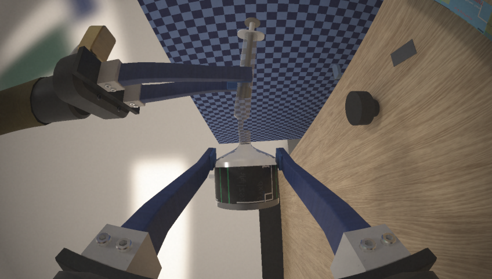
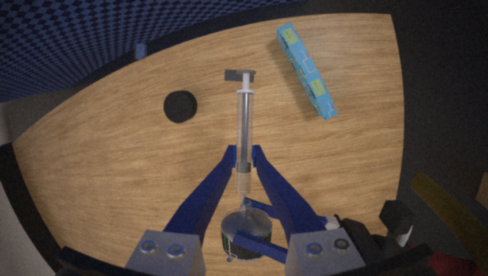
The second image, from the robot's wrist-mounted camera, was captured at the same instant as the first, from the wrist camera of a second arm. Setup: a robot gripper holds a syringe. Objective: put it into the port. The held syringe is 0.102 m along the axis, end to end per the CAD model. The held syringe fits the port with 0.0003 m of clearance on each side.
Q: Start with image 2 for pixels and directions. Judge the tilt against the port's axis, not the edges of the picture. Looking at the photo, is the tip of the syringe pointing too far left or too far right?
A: It's pointing too far left.
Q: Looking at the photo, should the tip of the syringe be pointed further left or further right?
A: It should be pointed further right.
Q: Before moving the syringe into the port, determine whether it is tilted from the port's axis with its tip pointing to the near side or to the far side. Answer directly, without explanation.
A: near side
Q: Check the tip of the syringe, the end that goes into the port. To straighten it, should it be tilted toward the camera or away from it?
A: Away from it
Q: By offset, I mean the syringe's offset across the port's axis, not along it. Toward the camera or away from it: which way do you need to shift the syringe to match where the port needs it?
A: Away
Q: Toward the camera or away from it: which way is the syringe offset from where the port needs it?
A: Toward
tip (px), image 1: [239, 131]
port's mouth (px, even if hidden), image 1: [244, 130]
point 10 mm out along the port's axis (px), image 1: [243, 117]
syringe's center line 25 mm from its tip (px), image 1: [243, 99]
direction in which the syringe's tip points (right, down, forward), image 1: [-0.10, 0.99, -0.11]
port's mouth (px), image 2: [246, 201]
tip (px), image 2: [242, 203]
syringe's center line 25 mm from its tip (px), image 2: [243, 174]
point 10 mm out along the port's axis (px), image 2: [246, 191]
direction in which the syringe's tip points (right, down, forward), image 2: [-0.03, 0.99, 0.13]
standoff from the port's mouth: 0 mm
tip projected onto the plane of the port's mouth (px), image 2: [242, 204]
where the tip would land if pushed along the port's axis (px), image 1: [239, 131]
